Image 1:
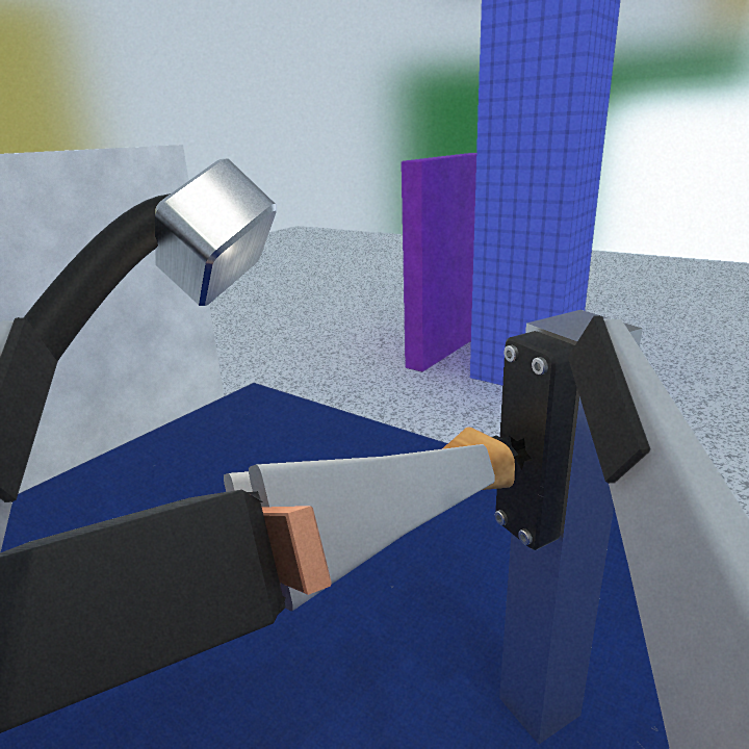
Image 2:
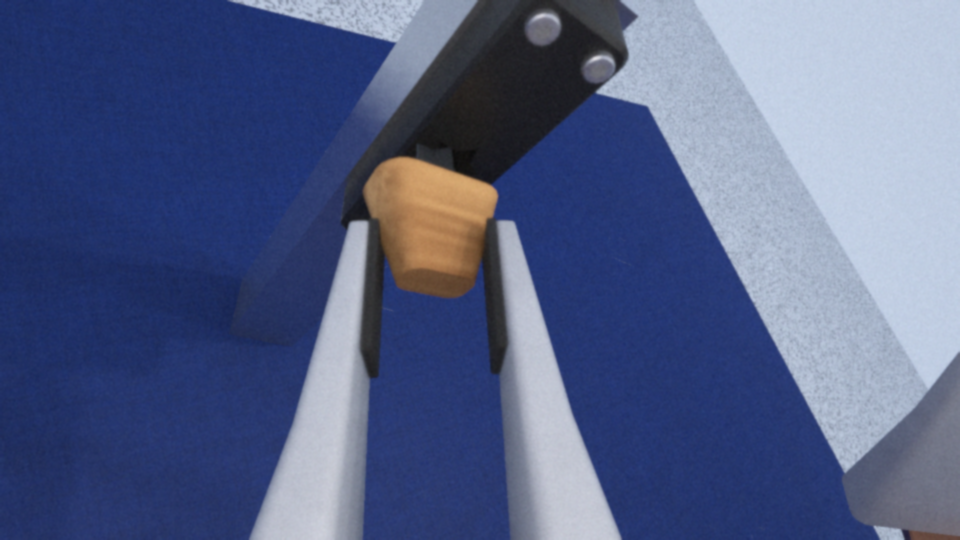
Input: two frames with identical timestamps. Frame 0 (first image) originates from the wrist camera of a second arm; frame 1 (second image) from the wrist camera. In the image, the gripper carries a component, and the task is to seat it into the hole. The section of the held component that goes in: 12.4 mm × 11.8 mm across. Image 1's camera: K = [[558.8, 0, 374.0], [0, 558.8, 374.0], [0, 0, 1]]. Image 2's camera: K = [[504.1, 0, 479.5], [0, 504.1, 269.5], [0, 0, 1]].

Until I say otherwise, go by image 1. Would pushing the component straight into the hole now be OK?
No. Swing the component's rear end 2.9 deg away from the camera, pivoting on its leading end. Roll it 3.9 deg clockwise, as seen from its rear end. Shift the component 3 mm down in the image and 5 mm towards the camera. Then guide it straight in.
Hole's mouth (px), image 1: (518, 451)
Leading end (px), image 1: (506, 448)
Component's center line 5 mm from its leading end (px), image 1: (497, 452)
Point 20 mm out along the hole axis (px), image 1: (477, 467)
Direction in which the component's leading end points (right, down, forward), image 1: [0.84, -0.24, 0.49]
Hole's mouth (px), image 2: (452, 163)
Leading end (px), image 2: (430, 160)
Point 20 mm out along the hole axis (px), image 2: (452, 233)
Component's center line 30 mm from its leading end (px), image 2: (435, 275)
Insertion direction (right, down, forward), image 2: [-0.03, -0.86, 0.51]
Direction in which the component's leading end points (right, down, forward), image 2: [-0.08, -0.87, 0.48]
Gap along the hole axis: 1 mm
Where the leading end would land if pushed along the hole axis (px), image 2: (430, 156)
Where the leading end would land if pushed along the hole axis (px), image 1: (508, 447)

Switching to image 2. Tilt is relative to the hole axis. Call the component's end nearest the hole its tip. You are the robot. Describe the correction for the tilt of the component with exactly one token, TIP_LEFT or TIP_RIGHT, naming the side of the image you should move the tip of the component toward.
TIP_RIGHT

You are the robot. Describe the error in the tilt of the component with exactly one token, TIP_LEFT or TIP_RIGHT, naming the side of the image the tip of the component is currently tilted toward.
TIP_LEFT
